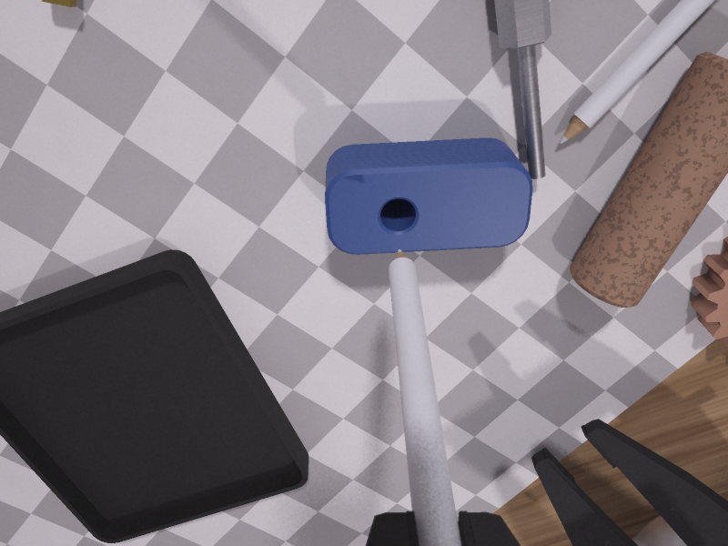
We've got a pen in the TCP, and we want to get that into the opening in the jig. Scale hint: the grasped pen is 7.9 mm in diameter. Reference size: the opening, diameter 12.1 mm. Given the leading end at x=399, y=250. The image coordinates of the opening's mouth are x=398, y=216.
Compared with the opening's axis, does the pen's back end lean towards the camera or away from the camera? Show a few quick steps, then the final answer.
If it were straight, the pen would be seen about 28° from end-on
It's seen about 31° from end-on
Its back end leans 31 - 28 = 3° away from the camera, so its leading end points towards the camera
Answer: Away
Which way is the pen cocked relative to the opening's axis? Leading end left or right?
Right
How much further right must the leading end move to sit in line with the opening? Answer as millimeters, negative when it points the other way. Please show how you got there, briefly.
Leading end at x=399, y=250, opening at x=398, y=216
Gap along the axis ≈ 24.3 mm
Pushed straight in, it lands at x=393, y=217
Its miss has a component of 5.4 px left
Scale that way ≈ 2.97 px/mm
Offset = 5.4 / 2.97 = 1.8 mm
Answer: 1.8
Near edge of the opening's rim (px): x=395, y=200
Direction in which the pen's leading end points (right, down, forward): [-0.02, -0.55, 0.84]
